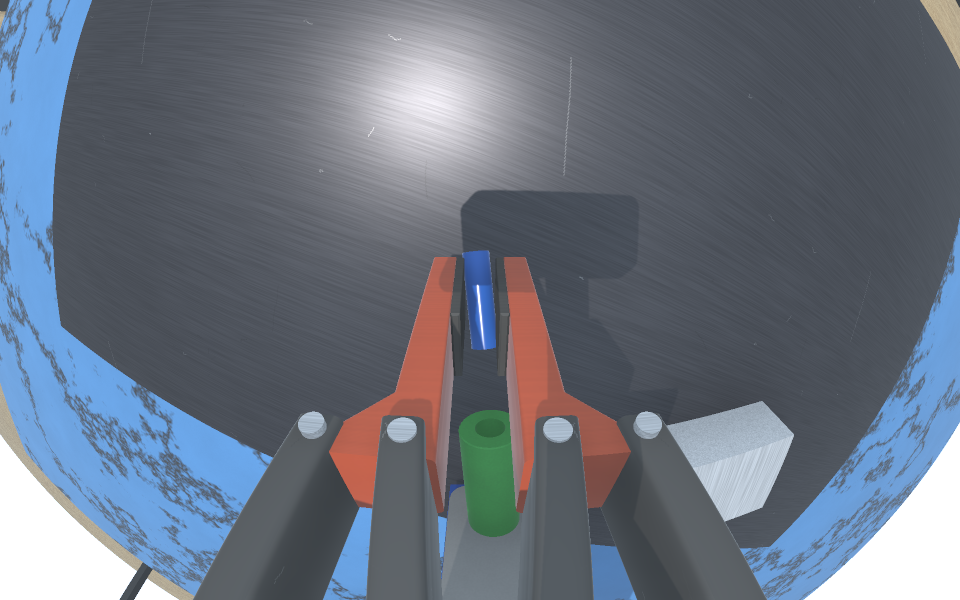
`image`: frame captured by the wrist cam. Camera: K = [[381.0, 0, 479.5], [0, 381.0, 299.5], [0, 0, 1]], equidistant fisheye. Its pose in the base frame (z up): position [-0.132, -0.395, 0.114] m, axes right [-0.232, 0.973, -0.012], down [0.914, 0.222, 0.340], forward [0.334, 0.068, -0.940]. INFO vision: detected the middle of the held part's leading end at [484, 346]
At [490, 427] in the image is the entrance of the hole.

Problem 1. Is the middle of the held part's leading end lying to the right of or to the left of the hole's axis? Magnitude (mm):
Left, 0.5 mm
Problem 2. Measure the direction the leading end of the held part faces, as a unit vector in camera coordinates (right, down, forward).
[0.10, 0.99, 0.07]
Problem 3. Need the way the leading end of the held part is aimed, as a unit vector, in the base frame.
[0.91, 0.32, 0.27]
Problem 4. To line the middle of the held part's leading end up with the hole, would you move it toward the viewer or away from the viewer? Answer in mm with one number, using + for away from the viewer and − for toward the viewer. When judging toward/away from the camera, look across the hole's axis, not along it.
+0.9
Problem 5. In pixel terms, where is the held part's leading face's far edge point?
[485, 344]
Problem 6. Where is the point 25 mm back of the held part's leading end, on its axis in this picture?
[476, 262]
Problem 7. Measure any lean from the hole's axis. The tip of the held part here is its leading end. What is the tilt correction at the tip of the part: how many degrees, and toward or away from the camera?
16° away from the camera
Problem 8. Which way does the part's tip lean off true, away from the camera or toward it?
Toward
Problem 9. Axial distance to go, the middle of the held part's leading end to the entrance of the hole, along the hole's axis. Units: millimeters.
31.5 mm
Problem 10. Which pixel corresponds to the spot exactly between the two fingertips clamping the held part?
[479, 286]
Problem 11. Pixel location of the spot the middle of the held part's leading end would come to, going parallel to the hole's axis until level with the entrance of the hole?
[488, 429]
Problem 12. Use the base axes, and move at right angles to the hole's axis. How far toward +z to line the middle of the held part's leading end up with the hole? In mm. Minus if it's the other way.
-0.9
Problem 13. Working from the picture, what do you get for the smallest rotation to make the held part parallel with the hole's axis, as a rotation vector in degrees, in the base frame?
[-4, 15, -3]
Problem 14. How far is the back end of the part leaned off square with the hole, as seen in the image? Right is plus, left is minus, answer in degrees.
-3°
